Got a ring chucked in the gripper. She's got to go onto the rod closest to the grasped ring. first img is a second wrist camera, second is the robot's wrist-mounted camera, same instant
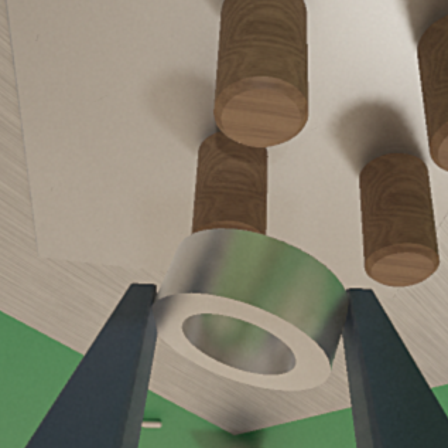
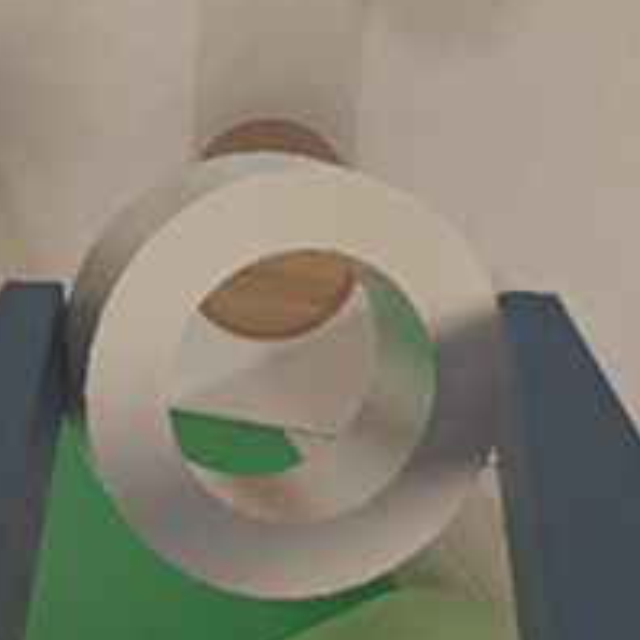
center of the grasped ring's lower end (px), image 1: [260, 283]
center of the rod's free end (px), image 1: [260, 119]
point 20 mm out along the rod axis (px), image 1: [259, 183]
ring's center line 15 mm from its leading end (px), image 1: [238, 345]
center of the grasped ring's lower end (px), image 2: [256, 353]
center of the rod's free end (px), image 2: [268, 253]
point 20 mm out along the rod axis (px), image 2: [267, 289]
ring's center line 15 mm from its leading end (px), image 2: [303, 387]
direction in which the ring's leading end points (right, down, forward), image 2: [-0.26, -0.19, 0.95]
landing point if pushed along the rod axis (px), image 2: [260, 253]
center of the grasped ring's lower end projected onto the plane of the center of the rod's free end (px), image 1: [264, 119]

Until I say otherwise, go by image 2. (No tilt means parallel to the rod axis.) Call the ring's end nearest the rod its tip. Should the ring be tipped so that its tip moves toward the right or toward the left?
Its tip should move toward the right.

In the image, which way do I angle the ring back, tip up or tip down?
Tip up

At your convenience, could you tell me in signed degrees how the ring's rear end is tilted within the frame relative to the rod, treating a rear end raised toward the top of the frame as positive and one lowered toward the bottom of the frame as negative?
+3°
